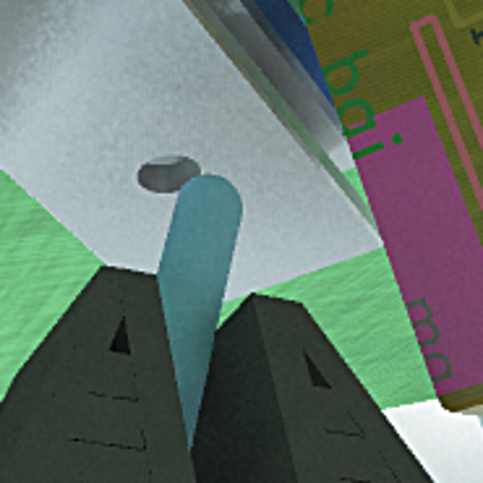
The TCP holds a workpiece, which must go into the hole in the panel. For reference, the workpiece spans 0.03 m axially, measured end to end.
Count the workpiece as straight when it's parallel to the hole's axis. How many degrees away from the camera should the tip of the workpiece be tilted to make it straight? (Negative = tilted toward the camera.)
-6°
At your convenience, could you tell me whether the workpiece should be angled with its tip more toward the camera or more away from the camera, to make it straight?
Toward
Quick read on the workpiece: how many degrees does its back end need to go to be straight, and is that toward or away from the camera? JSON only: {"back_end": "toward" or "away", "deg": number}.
{"back_end": "away", "deg": 6}
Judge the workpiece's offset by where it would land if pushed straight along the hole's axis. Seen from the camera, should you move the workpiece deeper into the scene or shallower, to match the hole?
Deeper
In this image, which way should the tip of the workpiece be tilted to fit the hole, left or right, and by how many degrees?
Left, 19 degrees
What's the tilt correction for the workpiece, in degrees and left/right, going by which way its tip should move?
19° left
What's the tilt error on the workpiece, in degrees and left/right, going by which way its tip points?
19° right
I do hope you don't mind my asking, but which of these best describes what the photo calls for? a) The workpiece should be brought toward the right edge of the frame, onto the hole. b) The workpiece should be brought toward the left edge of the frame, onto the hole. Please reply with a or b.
b
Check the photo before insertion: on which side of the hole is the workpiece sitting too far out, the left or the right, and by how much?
The right, 4.3 mm
